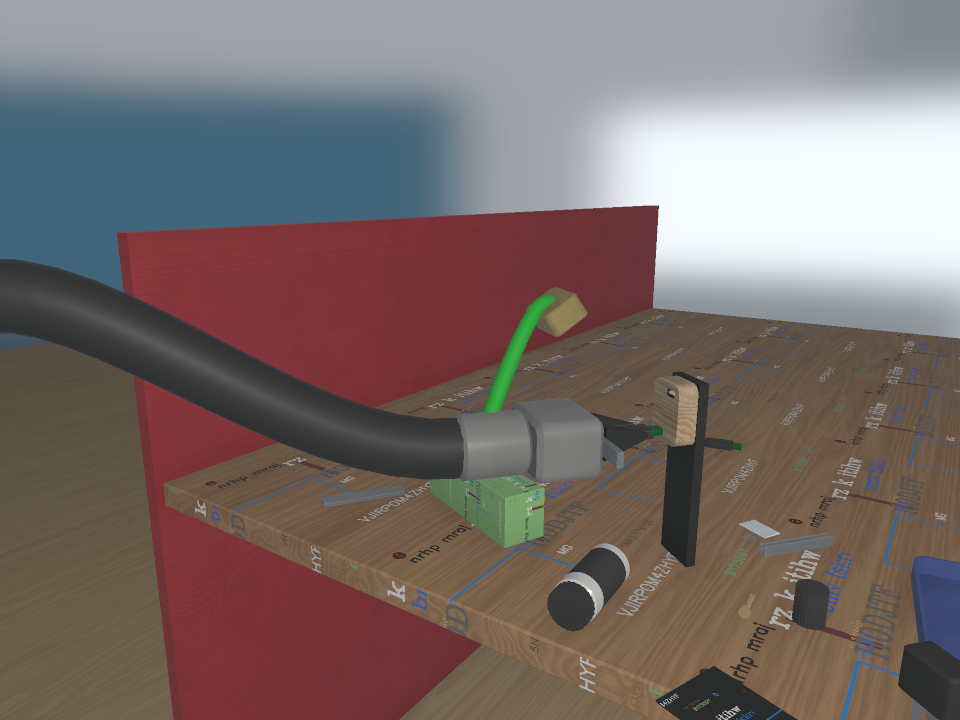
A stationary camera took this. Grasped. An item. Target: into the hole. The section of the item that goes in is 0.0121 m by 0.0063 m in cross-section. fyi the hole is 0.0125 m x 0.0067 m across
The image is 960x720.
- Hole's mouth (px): (670, 393)
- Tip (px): (659, 430)
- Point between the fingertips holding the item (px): (640, 430)
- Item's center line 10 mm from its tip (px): (649, 431)
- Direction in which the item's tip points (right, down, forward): [0.97, -0.06, 0.25]
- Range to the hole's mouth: 64.3 cm
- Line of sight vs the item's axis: 61°
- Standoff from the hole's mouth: 7.5 mm
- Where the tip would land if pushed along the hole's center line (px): (667, 429)
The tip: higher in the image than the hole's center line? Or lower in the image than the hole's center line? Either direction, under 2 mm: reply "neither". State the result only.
Lower
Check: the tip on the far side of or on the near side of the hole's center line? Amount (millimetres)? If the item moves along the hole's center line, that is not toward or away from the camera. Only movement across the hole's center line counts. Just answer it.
13.4 mm to the far side
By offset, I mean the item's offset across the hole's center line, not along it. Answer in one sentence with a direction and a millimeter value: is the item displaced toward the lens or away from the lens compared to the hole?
It is displaced 13.4 mm away from the lens.
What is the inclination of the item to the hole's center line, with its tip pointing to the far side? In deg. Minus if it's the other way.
0
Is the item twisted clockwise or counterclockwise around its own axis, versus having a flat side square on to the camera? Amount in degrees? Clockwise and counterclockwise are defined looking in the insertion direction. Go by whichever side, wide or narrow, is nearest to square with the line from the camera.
Can't tell exactly from this view: probably between 28° clockwise and 5° counterclockwise. A closer look or another angle would help.
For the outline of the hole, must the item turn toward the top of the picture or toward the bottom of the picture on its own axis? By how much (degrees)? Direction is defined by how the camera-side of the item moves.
Unclear from this view: probably between 14° up and 19° down. I'd look again from closer, or from another side.
